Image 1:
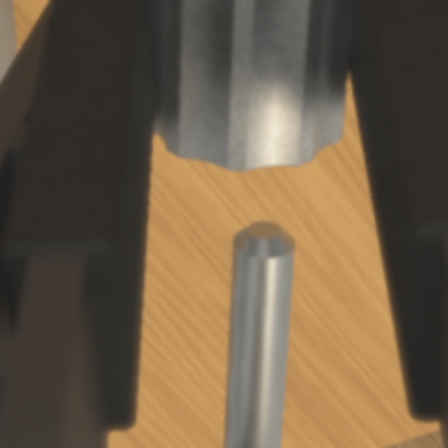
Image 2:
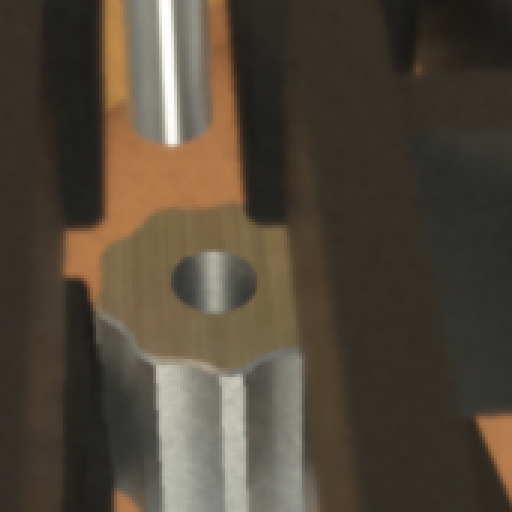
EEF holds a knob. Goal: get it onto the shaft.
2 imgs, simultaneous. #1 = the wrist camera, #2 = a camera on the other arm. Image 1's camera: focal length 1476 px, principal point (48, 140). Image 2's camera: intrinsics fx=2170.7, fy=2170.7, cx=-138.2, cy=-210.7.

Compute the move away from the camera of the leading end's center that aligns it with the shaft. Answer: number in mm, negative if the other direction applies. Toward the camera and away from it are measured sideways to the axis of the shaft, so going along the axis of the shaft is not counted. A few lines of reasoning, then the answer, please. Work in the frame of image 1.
Image 1: leading end at (243, 125), shaft at (264, 229)
Image 2: leading end at (214, 281), shaft at (170, 130)
Let g be the gap along the axis, d the offset away from image 1's camera, and s the offset to the right in image 1
s ≈ -2.1 mm
In image 1 it looks 7.9 mm out along the axis: 0.85 g + 0.52 d + 0.01 s = 7.9
In image 2 it looks 9.4 mm out along the axis: 0.76 g - 0.65 d + 0.04 s = 9.4
Solving: g = 10.6 mm, d = -2.2 mm
Final answer: 2.2
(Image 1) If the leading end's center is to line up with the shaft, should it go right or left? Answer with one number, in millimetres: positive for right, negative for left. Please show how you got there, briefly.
Leading end at (243, 125), shaft at (264, 229)
Gap along the axis ≈ 10.6 mm
Pushed straight on, it lands at (237, 242)
Its miss has a component of 26.1 px left
Scale that way ≈ 12.41 px/mm
Offset = 26.1 / 12.41 = 2.1 mm
Final answer: 2.1
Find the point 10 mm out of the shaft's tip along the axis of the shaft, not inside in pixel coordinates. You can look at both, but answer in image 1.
(270, 121)
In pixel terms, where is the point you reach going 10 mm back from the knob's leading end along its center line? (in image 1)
(249, 6)
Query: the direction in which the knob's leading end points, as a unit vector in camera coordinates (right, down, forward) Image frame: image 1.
[0.02, 0.88, 0.47]
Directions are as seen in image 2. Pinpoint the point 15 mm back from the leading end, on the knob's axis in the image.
(220, 448)
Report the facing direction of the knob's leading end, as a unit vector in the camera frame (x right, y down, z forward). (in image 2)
[-0.11, -0.85, -0.52]
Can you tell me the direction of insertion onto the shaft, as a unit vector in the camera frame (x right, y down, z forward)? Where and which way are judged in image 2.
[-0.11, -0.85, -0.52]
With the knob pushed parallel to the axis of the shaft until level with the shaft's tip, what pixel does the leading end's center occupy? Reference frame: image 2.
(209, 151)
